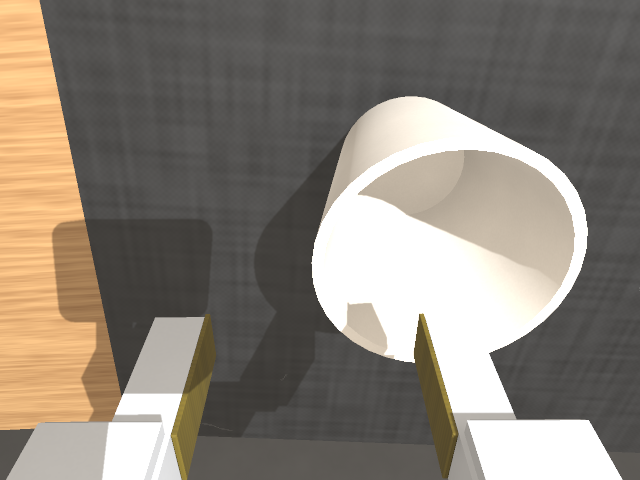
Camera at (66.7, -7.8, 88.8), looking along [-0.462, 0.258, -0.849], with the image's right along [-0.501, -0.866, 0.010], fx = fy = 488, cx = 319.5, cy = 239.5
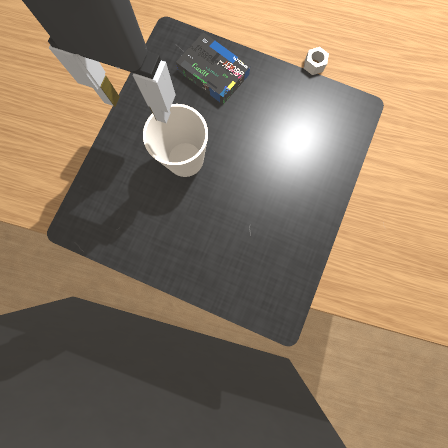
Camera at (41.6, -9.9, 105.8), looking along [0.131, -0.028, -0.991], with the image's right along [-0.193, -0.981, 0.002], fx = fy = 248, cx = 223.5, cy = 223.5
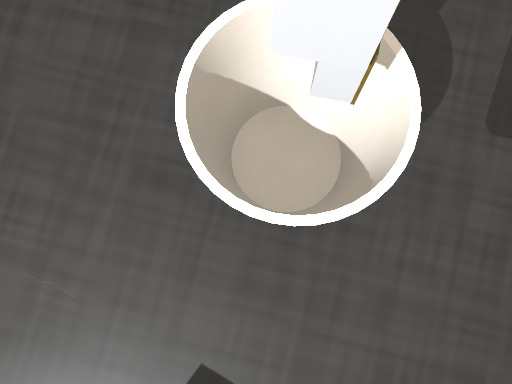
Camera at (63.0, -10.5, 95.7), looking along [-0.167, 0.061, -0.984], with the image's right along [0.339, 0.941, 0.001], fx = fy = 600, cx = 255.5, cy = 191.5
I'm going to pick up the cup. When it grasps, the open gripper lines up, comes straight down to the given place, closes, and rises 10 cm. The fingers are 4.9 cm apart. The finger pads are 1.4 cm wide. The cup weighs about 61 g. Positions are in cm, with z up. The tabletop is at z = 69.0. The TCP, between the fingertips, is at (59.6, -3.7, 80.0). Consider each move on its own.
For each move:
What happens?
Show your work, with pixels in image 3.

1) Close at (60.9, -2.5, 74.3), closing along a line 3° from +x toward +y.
Open fingertips: (412, 110) and (471, 231)
Their height above the table: 5.3 cm
Way in: a finger hits the cup at (417, 90).
Answer: A finger hits the cup on the way in.

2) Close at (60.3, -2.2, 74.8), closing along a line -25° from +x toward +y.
Open fingertips: (444, 216) and (449, 84)
Their height above the table: 5.8 cm
Way in: clear.
Between the pads: nothing. They close 0.9 cm to the side of it.
Answer: The fingers miss it, and close on air.
